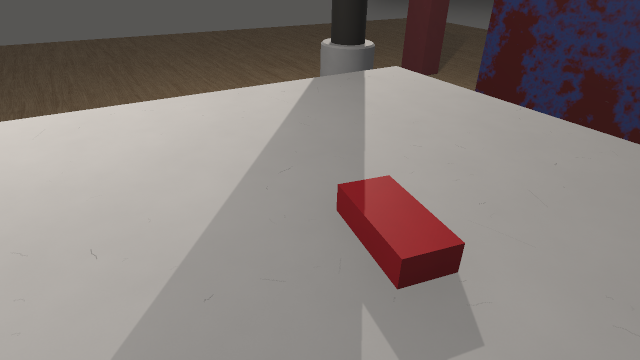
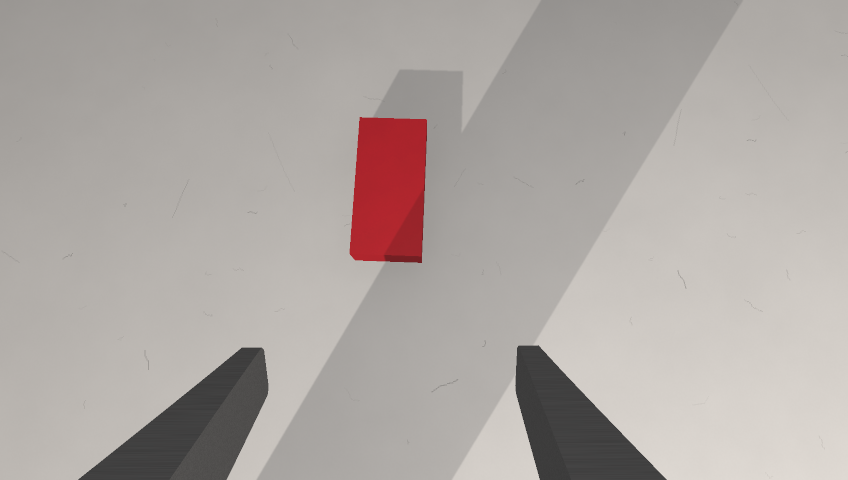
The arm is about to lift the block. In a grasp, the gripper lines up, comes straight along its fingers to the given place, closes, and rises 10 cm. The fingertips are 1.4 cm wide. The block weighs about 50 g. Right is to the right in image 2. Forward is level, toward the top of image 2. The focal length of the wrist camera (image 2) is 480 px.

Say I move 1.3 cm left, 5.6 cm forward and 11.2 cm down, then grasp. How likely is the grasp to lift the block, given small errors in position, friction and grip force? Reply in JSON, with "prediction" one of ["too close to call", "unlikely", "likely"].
{"prediction": "too close to call"}

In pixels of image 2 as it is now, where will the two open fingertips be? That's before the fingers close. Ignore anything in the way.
(321, 248) and (448, 247)

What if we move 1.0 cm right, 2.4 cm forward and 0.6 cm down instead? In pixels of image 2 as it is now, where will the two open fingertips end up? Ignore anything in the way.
(312, 282) and (542, 280)

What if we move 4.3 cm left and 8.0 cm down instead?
(227, 361) and (381, 359)
